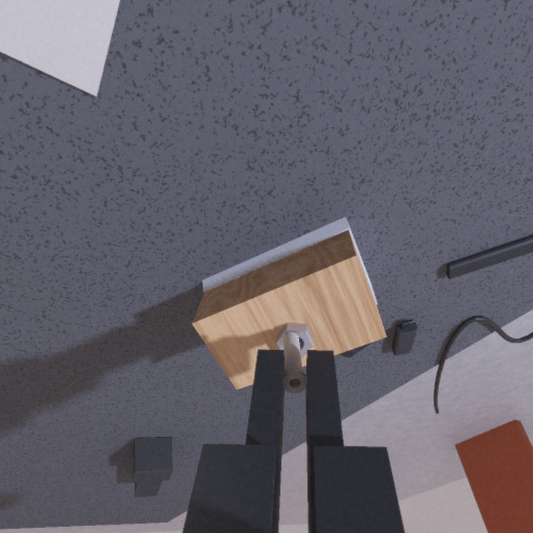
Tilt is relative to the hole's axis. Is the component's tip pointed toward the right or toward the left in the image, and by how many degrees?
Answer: Toward the left, 3°

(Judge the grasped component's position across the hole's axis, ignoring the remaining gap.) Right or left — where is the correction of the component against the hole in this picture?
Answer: Right

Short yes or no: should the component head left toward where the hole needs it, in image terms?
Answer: No

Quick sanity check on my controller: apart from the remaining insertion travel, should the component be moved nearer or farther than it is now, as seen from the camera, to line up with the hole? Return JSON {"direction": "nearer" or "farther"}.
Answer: {"direction": "farther"}

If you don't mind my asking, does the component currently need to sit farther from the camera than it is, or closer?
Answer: farther

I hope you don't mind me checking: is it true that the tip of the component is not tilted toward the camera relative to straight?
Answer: Yes

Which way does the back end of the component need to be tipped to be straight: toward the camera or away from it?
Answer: The back end needs to be tipped away from the camera.
